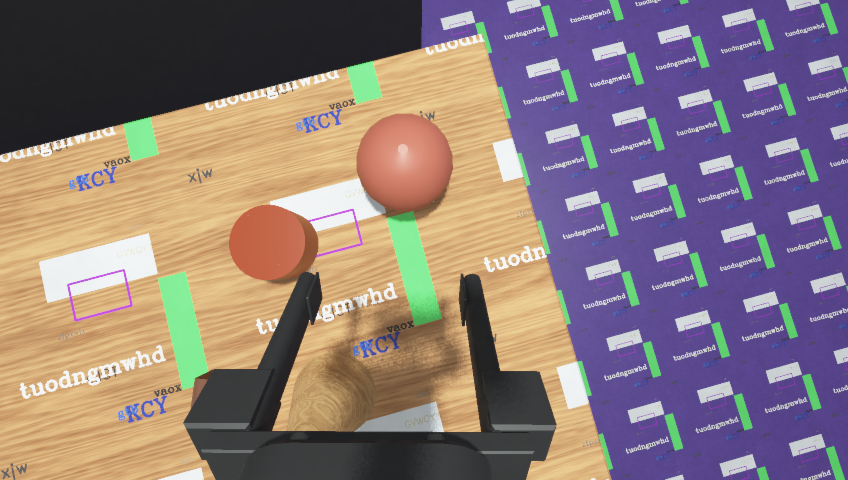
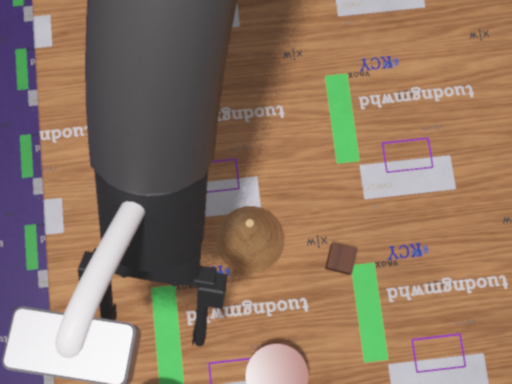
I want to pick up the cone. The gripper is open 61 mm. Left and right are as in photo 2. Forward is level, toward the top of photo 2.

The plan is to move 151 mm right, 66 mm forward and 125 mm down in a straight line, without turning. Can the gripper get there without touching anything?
No.
